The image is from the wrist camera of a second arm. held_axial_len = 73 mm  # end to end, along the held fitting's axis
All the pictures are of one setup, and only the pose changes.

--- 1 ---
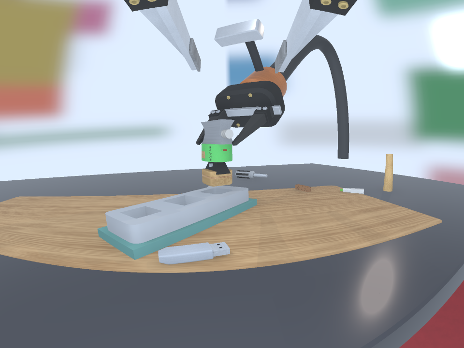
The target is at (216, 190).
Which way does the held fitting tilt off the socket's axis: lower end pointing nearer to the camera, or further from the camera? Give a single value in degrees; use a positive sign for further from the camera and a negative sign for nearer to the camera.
3

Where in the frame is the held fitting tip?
(217, 183)

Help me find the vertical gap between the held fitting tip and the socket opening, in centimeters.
0.88 cm

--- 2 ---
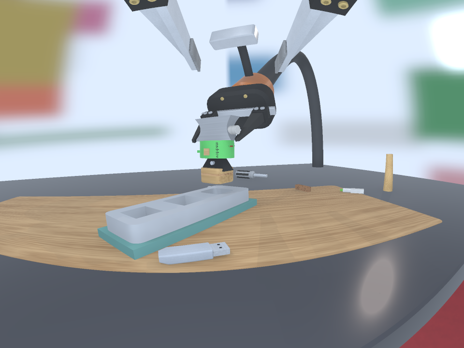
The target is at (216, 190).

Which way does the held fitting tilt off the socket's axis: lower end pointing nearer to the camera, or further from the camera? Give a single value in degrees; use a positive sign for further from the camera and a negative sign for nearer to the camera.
0

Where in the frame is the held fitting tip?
(217, 181)

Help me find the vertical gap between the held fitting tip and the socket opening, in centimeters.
1.20 cm

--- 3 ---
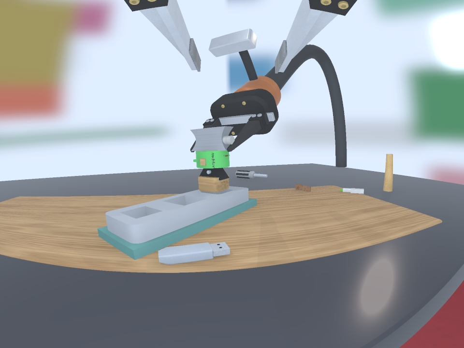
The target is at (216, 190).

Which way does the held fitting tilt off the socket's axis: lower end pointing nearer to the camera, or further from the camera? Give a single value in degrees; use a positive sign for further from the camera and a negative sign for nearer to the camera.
1

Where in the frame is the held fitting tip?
(214, 189)

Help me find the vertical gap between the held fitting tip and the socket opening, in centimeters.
0.12 cm

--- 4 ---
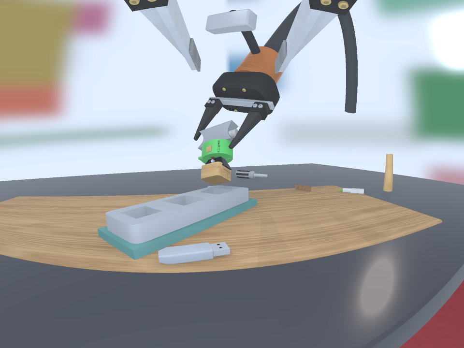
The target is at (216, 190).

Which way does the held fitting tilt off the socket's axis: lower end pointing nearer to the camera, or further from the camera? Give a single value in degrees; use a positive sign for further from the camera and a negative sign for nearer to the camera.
-28

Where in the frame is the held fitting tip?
(215, 180)

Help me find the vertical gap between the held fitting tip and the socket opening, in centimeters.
1.18 cm

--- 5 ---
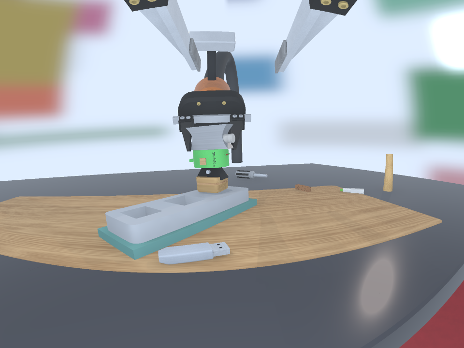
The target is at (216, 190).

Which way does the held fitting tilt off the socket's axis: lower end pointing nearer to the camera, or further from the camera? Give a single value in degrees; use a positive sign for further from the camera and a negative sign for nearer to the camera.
2

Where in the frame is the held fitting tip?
(213, 189)

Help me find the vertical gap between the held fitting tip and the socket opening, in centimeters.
0.28 cm

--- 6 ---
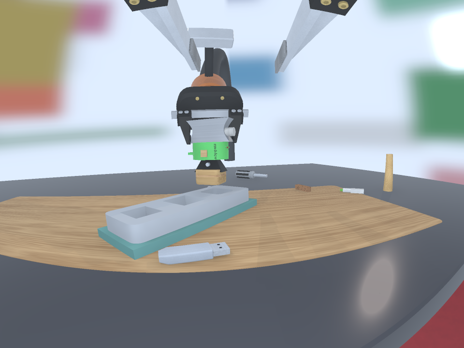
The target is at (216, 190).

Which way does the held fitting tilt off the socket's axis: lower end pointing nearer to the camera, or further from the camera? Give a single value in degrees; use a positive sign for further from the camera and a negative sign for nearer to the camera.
0

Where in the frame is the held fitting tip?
(211, 182)

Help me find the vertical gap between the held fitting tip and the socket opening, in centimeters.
1.04 cm

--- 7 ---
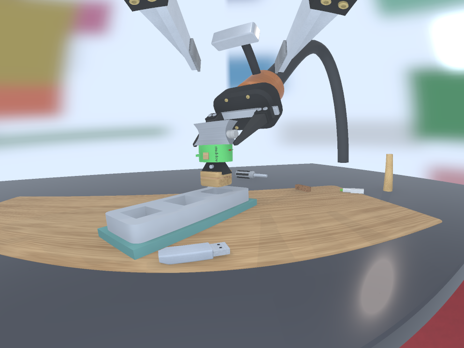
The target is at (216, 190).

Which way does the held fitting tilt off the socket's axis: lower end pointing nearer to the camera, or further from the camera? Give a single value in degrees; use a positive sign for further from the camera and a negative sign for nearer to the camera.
0

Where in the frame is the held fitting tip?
(216, 184)

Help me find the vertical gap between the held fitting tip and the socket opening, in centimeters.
0.75 cm

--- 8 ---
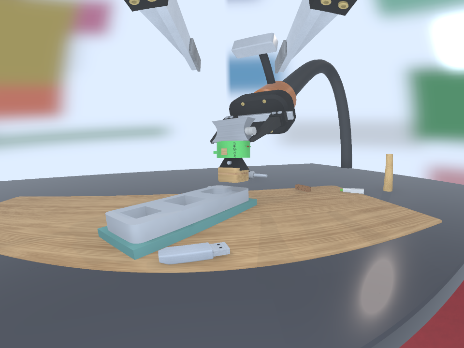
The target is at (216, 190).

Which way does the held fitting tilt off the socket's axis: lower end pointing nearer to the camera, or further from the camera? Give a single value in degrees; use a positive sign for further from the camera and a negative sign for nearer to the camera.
-3

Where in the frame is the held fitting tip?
(233, 181)

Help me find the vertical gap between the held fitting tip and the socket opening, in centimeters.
1.07 cm
